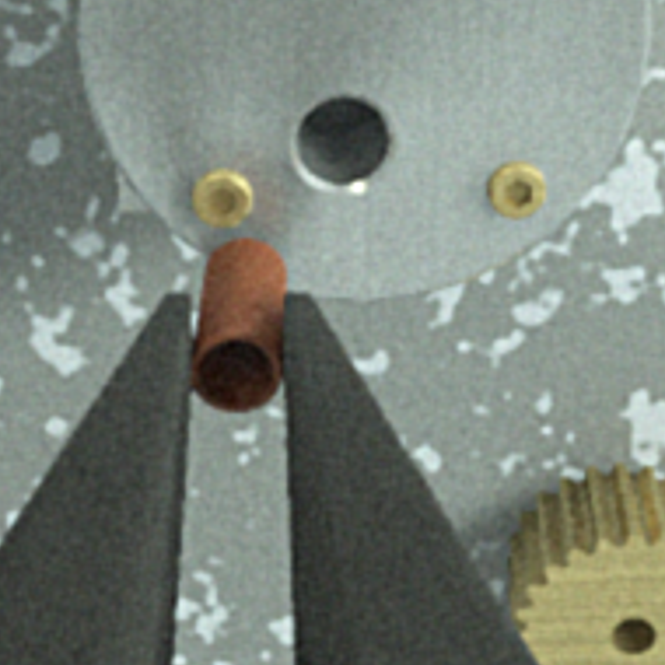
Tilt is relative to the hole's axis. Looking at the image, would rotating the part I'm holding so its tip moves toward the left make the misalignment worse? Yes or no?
No

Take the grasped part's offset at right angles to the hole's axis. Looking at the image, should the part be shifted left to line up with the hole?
No

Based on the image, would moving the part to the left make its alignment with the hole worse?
Yes

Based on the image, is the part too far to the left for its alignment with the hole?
Yes

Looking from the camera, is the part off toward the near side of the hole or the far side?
Far side
